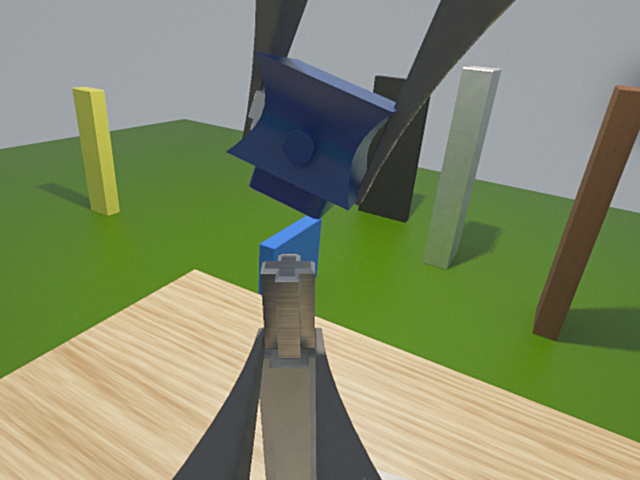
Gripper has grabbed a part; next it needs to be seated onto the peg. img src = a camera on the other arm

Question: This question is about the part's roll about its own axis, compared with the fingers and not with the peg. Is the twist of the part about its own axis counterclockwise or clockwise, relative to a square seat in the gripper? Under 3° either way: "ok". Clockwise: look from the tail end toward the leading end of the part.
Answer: ok
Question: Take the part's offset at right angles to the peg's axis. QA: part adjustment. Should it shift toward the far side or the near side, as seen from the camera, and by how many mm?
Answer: Near side, 10 mm
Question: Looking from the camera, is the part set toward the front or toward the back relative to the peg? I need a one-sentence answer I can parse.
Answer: It is set toward the back.
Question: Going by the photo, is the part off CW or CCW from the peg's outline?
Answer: It's off 18.0° CW.
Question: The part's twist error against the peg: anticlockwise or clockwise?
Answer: The twist error is clockwise.
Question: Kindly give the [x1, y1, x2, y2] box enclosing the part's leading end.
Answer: [246, 172, 337, 221]
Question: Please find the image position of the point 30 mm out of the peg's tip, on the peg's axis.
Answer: (284, 167)
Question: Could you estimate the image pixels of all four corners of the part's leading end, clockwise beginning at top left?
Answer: (246, 186), (275, 172), (337, 201), (317, 221)
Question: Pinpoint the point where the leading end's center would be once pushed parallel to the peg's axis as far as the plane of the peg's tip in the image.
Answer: (296, 249)
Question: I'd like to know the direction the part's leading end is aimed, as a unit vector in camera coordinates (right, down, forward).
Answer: [-0.36, 0.84, 0.41]
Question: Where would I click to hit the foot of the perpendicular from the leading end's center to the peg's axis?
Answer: (286, 207)
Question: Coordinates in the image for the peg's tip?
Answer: (288, 264)
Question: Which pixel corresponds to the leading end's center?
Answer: (295, 194)
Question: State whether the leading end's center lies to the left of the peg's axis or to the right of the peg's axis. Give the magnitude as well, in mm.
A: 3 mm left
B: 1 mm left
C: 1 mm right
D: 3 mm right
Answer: D
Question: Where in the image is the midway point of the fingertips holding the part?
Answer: (300, 176)
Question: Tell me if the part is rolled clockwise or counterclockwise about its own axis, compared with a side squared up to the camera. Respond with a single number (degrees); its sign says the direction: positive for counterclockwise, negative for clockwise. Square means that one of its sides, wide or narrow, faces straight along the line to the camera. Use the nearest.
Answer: -13.0
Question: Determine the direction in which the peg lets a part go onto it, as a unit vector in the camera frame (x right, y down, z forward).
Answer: [0.00, 0.90, 0.43]
